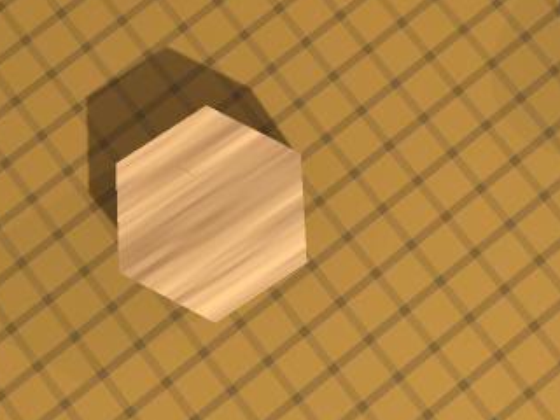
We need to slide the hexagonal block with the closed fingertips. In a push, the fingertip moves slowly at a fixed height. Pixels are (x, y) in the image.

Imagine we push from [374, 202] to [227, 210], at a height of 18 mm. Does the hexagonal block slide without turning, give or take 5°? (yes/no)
yes
